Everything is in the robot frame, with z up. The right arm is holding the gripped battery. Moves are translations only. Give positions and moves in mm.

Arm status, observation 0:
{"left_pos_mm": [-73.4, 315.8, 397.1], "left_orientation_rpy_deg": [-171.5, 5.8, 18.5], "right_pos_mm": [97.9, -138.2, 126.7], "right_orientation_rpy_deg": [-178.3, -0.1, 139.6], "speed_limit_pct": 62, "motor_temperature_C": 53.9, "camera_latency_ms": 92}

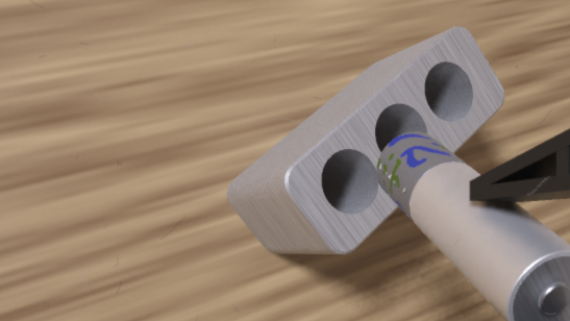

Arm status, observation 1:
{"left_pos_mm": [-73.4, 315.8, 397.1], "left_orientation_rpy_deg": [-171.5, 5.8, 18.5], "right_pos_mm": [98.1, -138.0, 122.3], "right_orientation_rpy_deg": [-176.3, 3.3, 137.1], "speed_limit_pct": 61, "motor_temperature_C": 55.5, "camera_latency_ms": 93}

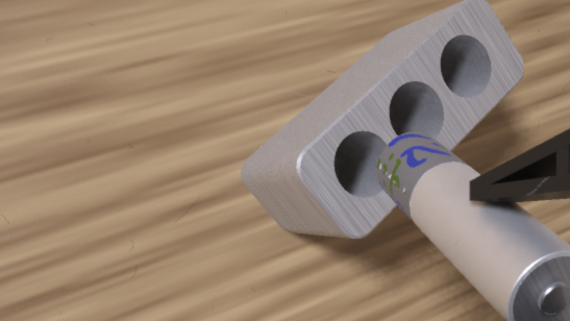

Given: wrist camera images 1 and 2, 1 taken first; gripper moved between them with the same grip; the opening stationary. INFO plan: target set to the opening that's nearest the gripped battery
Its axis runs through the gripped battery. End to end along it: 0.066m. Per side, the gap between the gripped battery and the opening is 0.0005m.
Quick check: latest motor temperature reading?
55.5 C
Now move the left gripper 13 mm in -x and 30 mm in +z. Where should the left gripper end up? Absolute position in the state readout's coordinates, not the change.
[-86.4, 315.8, 427.1]
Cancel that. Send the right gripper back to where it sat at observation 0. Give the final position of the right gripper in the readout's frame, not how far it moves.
[97.9, -138.2, 126.7]
